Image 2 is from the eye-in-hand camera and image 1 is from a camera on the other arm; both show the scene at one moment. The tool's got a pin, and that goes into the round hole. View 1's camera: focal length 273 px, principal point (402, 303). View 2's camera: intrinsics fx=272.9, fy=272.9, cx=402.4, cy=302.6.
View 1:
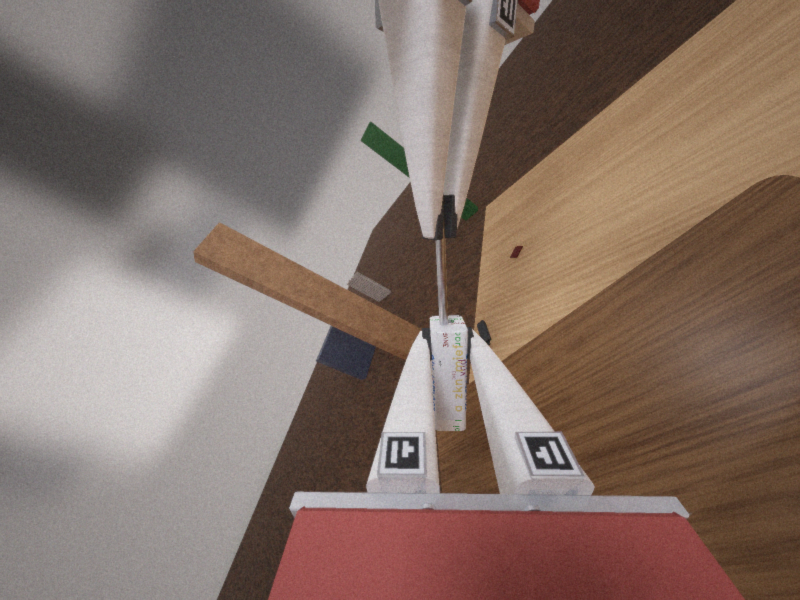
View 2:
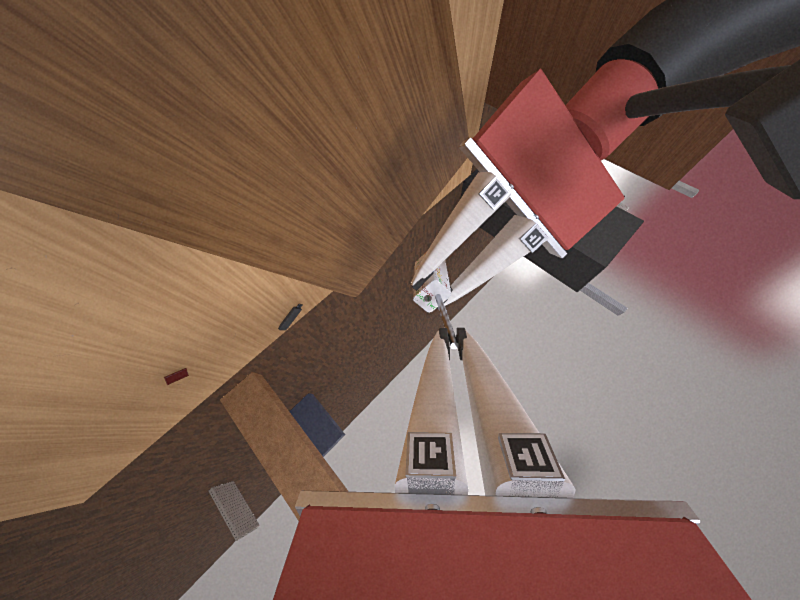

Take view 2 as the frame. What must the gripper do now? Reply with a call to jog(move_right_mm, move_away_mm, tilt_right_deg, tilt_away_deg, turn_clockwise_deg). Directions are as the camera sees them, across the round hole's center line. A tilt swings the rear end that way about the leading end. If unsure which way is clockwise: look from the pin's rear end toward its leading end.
jog(-9.1, 1.9, -6, 3, 0)

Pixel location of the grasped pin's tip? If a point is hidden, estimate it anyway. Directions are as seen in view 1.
(443, 323)

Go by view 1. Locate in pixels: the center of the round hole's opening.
(449, 321)

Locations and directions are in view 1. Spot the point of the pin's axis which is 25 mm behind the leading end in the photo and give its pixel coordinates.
(442, 287)

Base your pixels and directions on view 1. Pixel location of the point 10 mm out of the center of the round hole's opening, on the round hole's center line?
(449, 307)

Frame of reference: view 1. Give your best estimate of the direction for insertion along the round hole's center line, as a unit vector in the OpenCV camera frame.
[0.05, 0.95, 0.29]

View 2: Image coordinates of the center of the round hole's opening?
(427, 298)

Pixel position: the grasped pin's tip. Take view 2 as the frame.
(438, 296)

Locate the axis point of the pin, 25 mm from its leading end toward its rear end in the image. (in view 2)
(443, 311)

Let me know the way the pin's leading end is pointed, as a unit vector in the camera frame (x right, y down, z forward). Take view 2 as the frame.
[-0.05, -0.49, 0.87]

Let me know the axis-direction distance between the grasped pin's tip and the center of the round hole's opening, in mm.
1.5

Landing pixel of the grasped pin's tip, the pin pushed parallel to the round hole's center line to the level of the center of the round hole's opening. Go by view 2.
(437, 295)

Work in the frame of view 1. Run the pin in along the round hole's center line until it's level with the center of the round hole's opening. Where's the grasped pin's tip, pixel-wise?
(443, 325)

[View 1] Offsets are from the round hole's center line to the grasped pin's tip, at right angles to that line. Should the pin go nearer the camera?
No

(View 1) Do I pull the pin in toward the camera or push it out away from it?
Push it out away from the camera, 8.5 mm.
